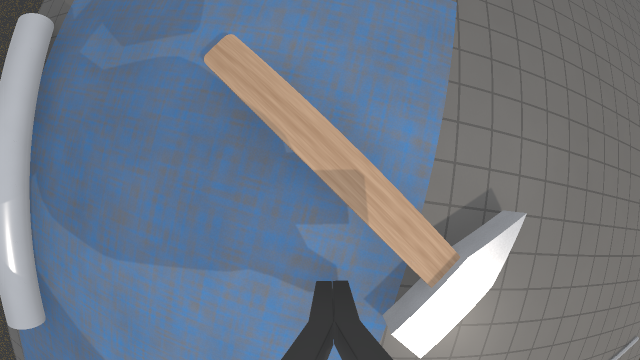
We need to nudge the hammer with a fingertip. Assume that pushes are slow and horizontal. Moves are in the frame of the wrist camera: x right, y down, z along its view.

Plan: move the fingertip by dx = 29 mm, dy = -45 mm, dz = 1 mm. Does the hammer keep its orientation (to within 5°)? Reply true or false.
false

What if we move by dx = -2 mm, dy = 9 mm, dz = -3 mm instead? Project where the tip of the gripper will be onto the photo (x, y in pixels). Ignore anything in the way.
(328, 313)

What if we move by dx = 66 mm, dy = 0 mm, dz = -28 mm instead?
(498, 304)
